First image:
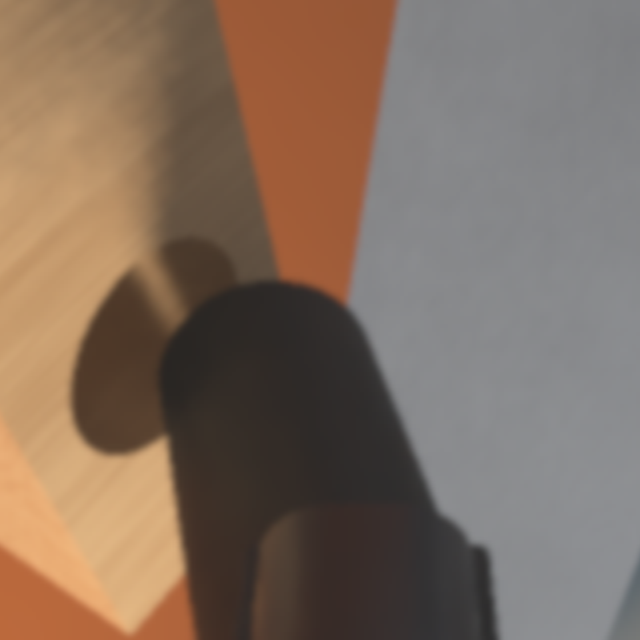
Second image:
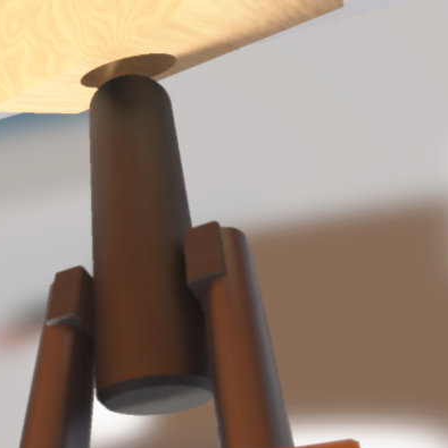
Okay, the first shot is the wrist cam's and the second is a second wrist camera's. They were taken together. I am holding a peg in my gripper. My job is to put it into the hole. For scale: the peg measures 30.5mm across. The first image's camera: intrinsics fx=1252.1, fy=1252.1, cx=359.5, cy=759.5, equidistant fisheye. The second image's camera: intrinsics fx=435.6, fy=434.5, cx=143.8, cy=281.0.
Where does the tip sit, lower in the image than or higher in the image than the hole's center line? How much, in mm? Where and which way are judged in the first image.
higher, 4.7 mm
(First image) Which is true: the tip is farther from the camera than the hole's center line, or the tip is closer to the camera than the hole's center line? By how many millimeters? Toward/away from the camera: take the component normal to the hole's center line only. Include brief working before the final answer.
The first image: tip at x=264, y=367, hole at x=158, y=348
The second image: tip at x=130, y=108, hole at x=128, y=72
Let g be the gap along the axis, d the offset away from the first image's camera, and s the offset downward in the first image
s ≈ -4.7 mm
In the first image it looks 14.5 mm out along the axis: 0.82 g + 0.57 d + 0.01 s = 14.5
In the second image it looks -2.0 mm across the axis (right is positive): -0.49 d - 0.87 s = -2.0
Solving: g = 9.1 mm, d = 12.4 mm
Answer: farther, 12.4 mm
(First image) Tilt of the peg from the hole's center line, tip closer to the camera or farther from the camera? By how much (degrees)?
farther, 36 degrees
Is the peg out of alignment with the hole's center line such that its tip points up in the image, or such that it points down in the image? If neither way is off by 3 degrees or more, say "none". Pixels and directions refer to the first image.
up
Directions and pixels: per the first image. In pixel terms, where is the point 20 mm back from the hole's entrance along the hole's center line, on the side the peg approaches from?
x=269, y=409
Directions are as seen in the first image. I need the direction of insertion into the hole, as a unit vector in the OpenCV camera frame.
[-0.79, -0.54, 0.29]
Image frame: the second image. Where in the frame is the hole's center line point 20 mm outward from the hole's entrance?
x=141, y=132
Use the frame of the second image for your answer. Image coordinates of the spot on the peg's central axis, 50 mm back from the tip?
x=140, y=214
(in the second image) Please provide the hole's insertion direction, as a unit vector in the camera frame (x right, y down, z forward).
[-0.21, -0.96, -0.20]
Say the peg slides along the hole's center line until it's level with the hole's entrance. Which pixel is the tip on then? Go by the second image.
x=124, y=82
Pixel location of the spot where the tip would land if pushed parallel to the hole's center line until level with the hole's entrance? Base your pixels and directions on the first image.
x=216, y=342
